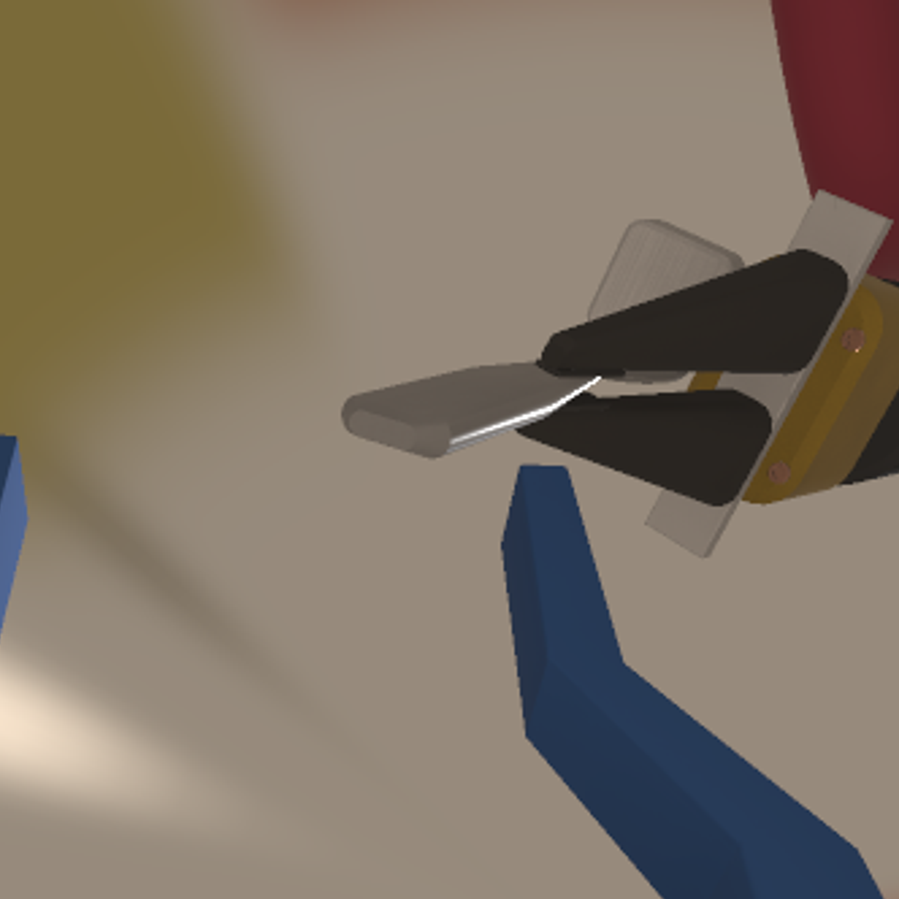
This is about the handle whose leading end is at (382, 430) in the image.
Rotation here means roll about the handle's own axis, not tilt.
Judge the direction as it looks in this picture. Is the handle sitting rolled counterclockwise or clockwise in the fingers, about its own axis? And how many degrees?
12 degrees counterclockwise

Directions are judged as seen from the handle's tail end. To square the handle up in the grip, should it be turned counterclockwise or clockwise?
counterclockwise

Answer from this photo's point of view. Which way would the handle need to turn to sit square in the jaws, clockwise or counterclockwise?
clockwise

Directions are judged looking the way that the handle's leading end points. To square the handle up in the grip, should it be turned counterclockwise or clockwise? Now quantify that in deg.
12 degrees counterclockwise
